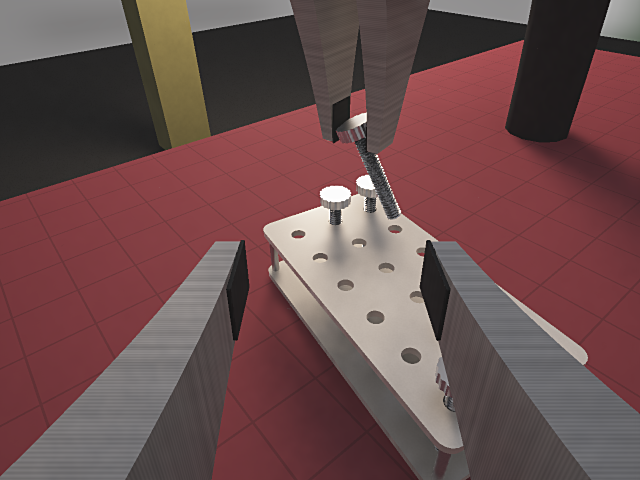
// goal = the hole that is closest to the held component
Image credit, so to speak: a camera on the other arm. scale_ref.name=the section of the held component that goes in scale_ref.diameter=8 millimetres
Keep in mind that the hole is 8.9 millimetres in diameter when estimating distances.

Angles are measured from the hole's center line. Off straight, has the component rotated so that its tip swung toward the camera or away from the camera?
Toward the camera

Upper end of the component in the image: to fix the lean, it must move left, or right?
right

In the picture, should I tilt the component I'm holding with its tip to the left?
Yes

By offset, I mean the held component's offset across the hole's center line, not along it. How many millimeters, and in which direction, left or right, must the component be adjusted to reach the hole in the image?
1.7 mm, left

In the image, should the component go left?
Yes

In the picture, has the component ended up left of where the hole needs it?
No

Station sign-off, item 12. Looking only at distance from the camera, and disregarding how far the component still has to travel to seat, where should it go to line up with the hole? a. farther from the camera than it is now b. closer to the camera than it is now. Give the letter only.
b
